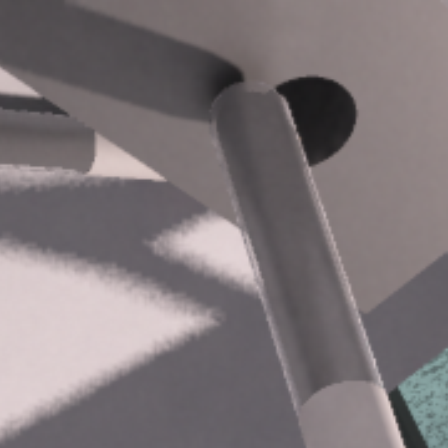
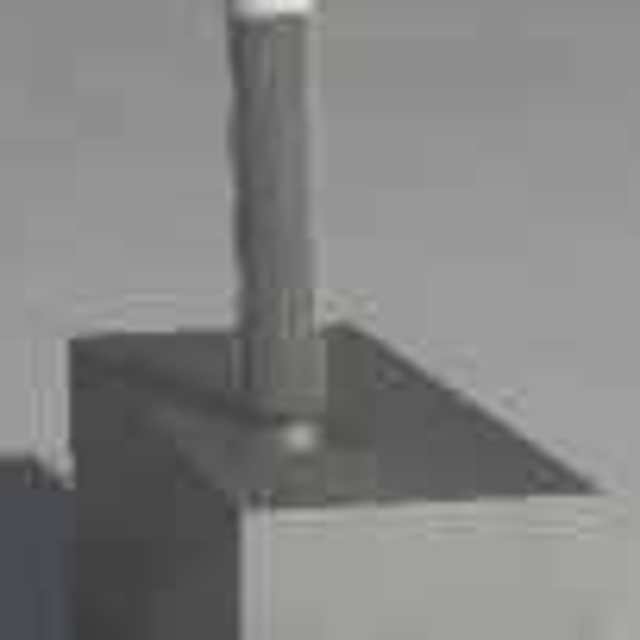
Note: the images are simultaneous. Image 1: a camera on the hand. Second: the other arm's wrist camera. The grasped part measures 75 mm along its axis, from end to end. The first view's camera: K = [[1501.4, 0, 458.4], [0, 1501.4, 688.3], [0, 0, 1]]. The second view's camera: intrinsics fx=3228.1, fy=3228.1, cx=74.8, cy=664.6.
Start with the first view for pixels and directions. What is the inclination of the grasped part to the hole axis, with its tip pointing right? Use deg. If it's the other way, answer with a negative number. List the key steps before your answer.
Tip at (246, 111)
30 mm back along its center line: (323, 347)
If it were straight, that would be at (334, 343)
The difference has a component of 12.0 px left
At about 11.16 px/mm, that's 12.0 / 11.16 = 1.1 mm
Its back end leans asin(1.1 / 30) = 2° that way, so its tip points right
Answer: 2
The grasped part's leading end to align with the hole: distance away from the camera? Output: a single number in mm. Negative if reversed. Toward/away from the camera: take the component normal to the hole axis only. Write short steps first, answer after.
The first view: tip at (246, 111), hole at (301, 124)
The second view: tip at (281, 410), hole at (317, 437)
Let g be the gap along the axis, d the offset away from the first view's camera, and s the offset to the right in the first view
s ≈ -4.6 mm
In the first view it looks -3.0 mm out along the axis: 0.7 g + 0.71 d + 0.01 s = -3.0
In the second view it looks 2.5 mm out along the axis: 0.98 g - 0.2 d - 0.04 s = 2.5
Solving: g = 1.3 mm, d = -5.4 mm
Answer: 5.4
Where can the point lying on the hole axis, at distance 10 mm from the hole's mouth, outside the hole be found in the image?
(329, 195)
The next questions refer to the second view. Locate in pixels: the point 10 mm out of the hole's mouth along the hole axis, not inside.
(318, 330)
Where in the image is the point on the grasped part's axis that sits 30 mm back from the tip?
(271, 89)
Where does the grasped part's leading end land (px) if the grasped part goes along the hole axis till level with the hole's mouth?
(280, 423)
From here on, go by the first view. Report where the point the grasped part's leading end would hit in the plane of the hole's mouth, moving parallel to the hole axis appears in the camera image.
(243, 101)
